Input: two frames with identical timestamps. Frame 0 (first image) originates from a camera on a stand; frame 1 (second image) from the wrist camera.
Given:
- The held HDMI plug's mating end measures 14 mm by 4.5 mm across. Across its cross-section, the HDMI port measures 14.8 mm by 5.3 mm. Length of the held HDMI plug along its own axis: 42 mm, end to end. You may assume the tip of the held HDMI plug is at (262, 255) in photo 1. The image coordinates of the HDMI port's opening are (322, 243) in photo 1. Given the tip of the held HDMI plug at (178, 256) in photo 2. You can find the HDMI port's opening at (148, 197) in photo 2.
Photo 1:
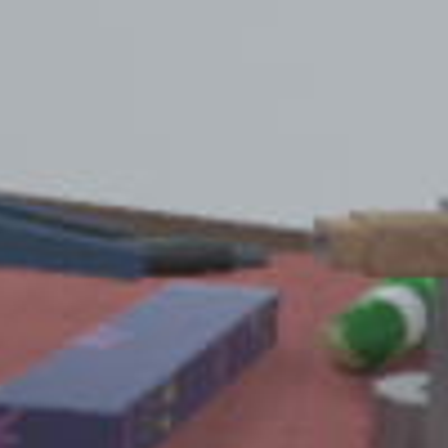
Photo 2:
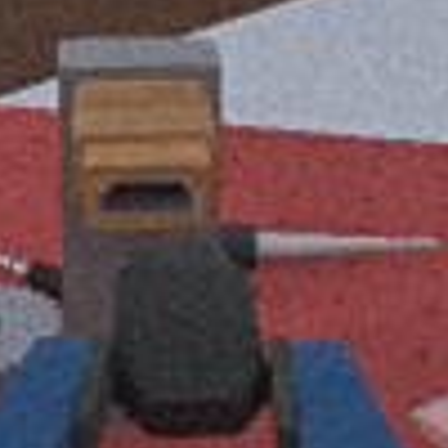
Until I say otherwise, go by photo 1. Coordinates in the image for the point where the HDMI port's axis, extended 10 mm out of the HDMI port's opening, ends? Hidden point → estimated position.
(284, 243)
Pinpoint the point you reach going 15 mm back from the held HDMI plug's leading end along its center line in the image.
(202, 256)
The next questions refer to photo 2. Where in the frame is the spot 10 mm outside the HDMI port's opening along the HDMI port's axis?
(150, 223)
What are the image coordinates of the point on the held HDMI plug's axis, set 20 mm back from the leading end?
(185, 324)
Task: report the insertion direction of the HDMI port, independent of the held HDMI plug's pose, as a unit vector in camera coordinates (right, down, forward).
[-0.04, -0.32, 0.95]
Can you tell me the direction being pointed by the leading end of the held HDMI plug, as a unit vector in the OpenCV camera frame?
[-0.02, -0.33, 0.94]
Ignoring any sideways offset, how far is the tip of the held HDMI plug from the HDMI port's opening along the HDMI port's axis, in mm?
16.5 mm
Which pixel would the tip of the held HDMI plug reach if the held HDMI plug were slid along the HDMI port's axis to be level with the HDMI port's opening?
(172, 210)
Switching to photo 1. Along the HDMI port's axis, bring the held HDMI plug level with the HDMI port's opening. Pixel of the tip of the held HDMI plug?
(325, 255)
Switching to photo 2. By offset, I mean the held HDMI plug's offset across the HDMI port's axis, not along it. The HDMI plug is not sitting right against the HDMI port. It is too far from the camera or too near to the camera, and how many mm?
Too far from the camera, by 2.7 mm.
